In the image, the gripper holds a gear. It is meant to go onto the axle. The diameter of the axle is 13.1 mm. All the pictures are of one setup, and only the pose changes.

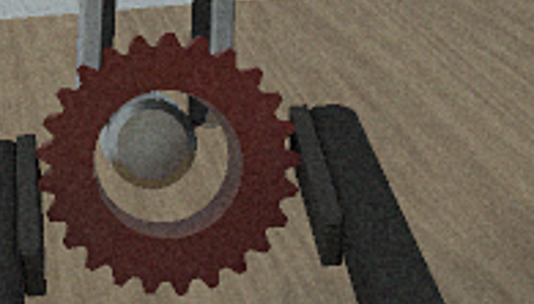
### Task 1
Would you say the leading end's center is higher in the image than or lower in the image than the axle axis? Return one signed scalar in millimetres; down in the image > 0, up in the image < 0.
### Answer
0.0

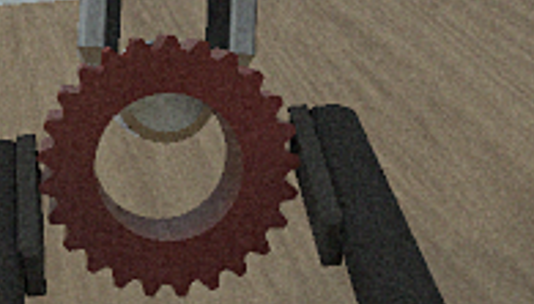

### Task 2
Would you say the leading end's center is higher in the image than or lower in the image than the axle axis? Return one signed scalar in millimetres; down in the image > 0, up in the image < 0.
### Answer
+7.3

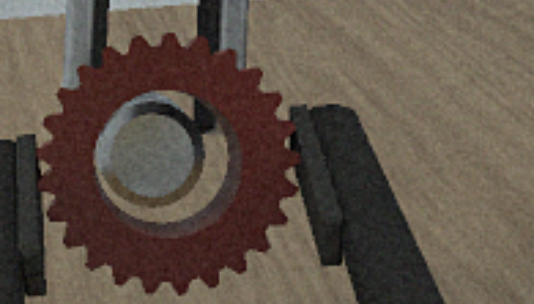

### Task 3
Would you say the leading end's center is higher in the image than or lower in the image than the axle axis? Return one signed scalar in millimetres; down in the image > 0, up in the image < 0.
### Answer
+0.1

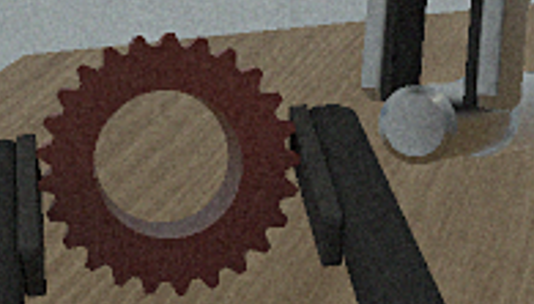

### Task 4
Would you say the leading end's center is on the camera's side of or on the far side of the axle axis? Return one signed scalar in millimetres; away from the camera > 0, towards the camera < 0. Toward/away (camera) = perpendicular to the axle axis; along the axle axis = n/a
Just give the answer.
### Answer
+8.1

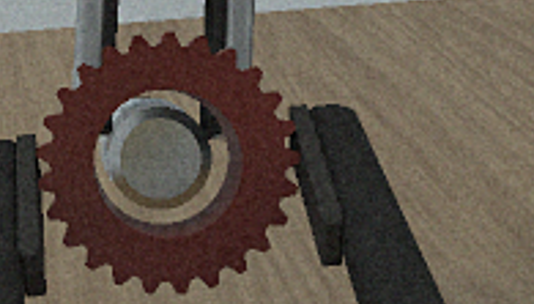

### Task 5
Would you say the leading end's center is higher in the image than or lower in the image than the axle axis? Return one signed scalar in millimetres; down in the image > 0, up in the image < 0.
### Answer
-0.4

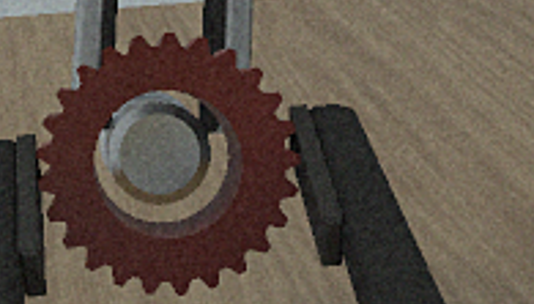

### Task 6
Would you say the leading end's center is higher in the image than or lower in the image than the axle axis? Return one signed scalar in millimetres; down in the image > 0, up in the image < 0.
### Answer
0.0

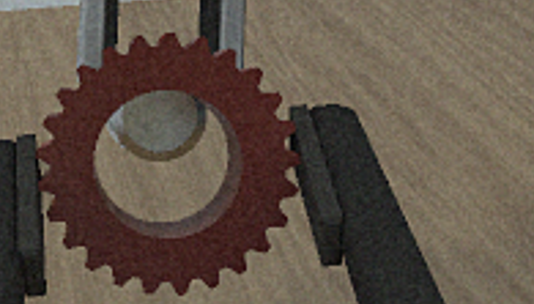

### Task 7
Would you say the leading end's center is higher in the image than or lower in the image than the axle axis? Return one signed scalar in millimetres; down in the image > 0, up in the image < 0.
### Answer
+4.6

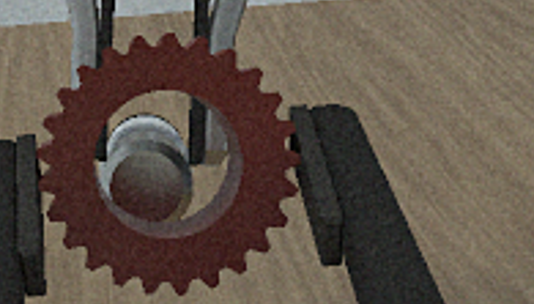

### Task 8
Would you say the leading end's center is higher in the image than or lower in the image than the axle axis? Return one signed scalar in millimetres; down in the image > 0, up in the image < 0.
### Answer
-5.6
